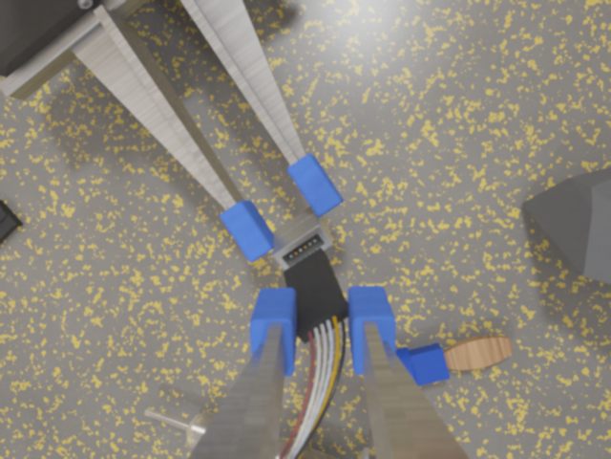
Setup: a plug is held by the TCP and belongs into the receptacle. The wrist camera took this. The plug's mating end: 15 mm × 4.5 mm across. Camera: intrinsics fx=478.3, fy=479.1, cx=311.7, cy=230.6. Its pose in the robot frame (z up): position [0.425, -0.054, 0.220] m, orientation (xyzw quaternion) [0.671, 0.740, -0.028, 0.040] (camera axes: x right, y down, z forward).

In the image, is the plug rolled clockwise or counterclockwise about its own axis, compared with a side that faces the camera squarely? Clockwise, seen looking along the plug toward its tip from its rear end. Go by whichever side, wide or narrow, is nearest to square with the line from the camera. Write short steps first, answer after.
Across its tip, its midline runs from (286, 275) to (324, 251)
Square to the camera, that would run from (283, 270) to (326, 256)
So it's rolled about 17° counterclockwise
Answer: Counterclockwise
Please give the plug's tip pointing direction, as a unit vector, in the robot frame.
[-0.45, -0.32, -0.83]
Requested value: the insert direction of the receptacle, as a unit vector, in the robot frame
[-0.34, -0.19, -0.92]
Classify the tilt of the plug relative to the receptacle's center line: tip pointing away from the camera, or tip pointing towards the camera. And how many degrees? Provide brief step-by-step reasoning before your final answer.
If it were straight, the plug would be seen about 25° from end-on
It's seen about 35° from end-on
Its rear end leans 35 - 25 = 10° away from the camera, so its tip points towards the camera
Answer: Towards, 10 deg
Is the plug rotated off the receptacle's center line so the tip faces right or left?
Left
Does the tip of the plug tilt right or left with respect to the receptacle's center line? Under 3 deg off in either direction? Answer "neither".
Left
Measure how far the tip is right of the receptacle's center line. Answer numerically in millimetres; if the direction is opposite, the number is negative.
+0.1
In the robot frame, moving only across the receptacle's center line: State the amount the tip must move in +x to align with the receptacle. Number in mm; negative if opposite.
0.0
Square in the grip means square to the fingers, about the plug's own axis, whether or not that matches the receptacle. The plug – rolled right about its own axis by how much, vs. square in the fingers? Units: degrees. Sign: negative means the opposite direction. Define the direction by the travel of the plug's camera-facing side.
-30
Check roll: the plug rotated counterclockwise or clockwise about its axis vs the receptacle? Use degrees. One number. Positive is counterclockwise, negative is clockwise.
-1
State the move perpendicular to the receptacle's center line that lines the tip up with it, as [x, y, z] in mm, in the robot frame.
[0.0, -0.1, 0.0]
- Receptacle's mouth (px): (303, 250)
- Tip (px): (304, 263)
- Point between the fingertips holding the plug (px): (322, 312)
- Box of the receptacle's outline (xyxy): [281, 233, 325, 267]
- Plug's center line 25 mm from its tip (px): (321, 312)
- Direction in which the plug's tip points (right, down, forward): [-0.20, -0.49, 0.85]
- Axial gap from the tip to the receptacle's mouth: 10.6 mm
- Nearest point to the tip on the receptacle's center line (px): (304, 263)
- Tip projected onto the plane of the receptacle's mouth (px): (303, 250)
